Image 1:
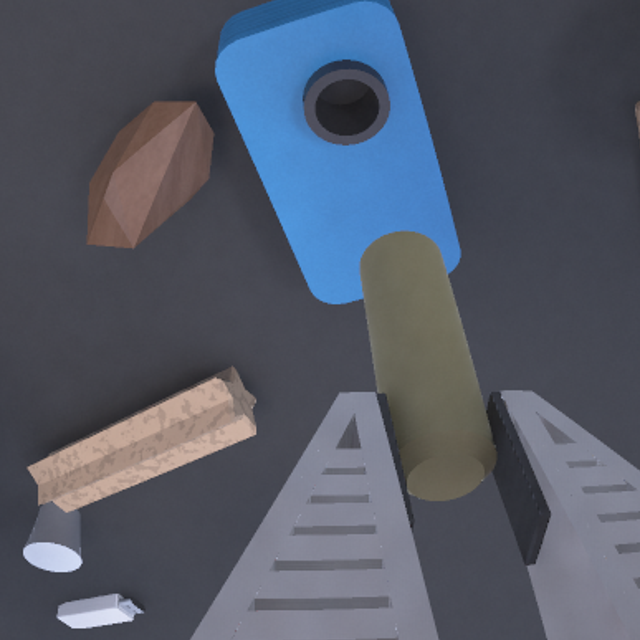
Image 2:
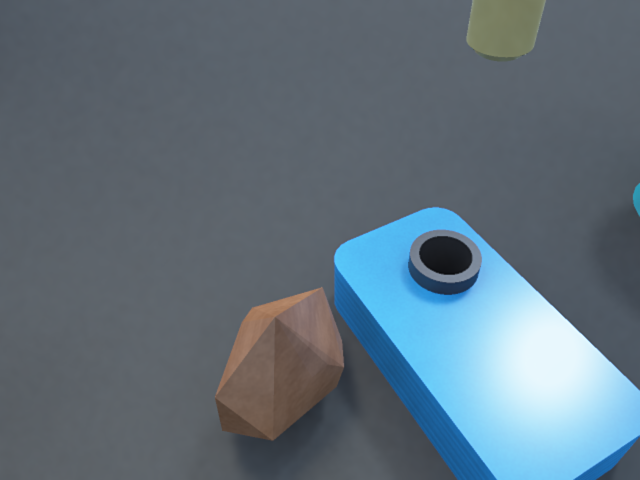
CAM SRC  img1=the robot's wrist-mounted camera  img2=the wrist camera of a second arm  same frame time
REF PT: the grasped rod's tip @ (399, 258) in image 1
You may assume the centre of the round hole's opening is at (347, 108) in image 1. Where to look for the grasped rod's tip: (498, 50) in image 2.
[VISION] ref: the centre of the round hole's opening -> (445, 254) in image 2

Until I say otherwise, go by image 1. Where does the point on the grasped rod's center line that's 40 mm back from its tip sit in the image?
(439, 446)
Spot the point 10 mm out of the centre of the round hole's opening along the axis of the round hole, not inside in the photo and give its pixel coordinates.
(350, 128)
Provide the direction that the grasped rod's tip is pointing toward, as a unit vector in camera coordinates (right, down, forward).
[-0.03, -0.70, 0.72]
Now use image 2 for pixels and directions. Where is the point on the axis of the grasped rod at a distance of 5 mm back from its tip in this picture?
(502, 27)
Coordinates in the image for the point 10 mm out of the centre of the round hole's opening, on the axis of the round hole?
(450, 230)
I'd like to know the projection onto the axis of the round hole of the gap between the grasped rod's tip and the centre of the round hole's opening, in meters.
0.0607 m
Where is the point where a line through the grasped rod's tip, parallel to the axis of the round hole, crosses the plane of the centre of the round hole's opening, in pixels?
(454, 245)
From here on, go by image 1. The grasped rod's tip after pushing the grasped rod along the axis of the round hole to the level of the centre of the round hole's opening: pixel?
(363, 97)
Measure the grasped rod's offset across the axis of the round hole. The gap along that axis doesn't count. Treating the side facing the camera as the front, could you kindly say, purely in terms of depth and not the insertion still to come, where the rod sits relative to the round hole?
In front of it
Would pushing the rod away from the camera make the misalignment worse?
No
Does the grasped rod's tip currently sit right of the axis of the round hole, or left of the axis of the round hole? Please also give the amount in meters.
right, 0.0042 m
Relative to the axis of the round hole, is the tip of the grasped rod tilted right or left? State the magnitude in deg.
left, 1°
